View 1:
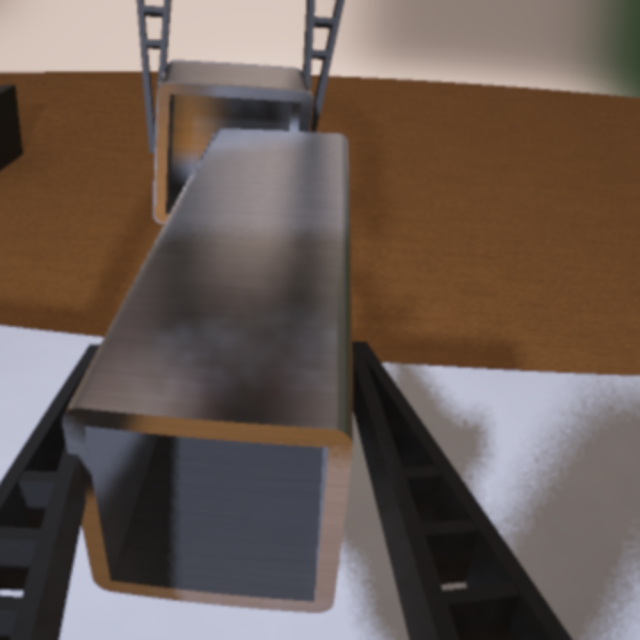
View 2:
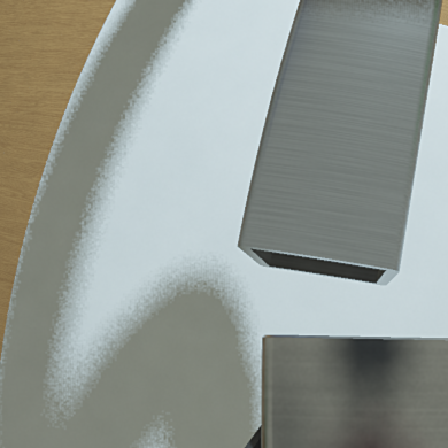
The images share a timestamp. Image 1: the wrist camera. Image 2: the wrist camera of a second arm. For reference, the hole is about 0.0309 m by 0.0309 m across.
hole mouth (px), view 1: [231, 159]
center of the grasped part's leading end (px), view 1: [278, 194]
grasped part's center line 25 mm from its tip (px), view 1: [268, 240]
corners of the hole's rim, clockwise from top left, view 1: [169, 94], [301, 102], [288, 220], [165, 214]
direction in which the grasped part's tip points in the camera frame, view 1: [0.10, -0.41, 0.91]
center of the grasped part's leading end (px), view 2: [320, 267]
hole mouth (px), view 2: [371, 338]
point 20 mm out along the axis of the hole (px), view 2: [373, 239]
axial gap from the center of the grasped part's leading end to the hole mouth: 14 mm
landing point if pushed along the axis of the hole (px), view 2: [318, 337]
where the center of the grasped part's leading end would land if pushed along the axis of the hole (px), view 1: [275, 171]
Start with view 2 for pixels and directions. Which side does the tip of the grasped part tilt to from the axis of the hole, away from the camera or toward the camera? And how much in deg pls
2° away
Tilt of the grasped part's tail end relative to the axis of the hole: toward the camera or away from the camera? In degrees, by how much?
2° toward
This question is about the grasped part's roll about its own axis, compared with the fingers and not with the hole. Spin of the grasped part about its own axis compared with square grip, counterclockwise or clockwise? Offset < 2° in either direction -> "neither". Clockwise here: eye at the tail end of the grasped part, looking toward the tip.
neither
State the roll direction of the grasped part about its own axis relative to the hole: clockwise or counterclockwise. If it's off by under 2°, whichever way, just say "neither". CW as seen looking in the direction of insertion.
counterclockwise
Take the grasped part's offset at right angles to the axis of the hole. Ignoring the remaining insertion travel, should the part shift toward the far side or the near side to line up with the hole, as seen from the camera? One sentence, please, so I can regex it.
It should shift toward the near side.
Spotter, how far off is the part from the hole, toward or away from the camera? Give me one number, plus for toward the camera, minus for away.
-3 mm
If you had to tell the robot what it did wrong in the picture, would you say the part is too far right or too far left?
I'd say it's too far left.
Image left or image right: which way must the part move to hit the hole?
Image right
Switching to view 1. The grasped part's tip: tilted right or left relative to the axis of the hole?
right
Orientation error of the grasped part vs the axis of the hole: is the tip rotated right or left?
right
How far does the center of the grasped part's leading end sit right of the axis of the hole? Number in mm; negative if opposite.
+10
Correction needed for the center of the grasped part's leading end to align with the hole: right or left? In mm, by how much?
10 mm left
